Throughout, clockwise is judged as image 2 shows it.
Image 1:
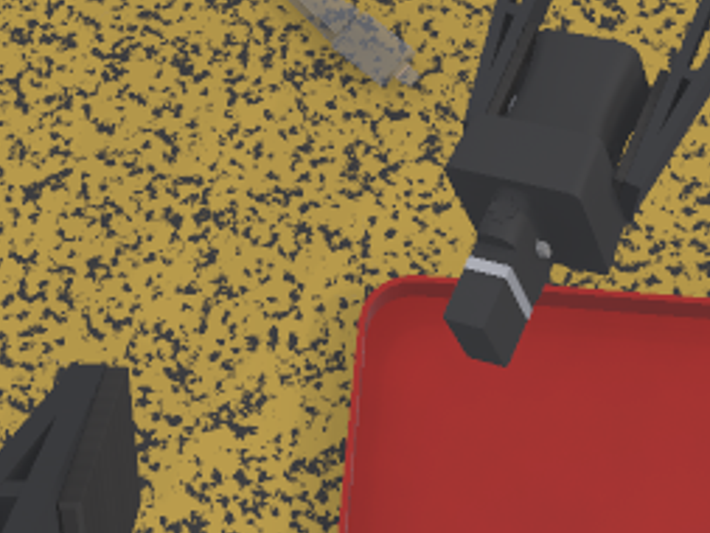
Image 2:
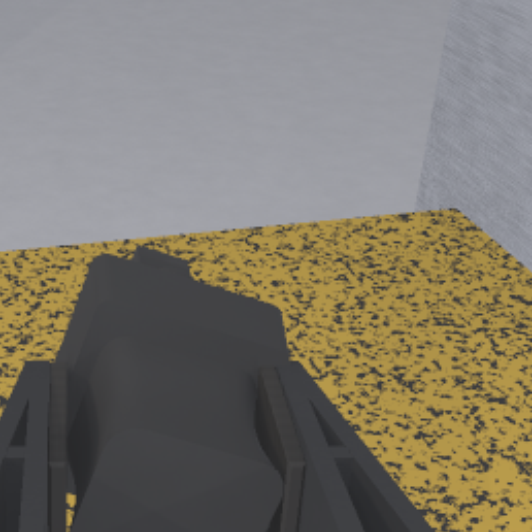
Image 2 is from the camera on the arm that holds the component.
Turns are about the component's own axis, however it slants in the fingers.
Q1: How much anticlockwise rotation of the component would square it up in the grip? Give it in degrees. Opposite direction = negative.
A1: 18
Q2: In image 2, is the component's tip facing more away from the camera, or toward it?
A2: Away
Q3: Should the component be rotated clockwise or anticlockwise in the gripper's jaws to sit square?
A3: Anticlockwise
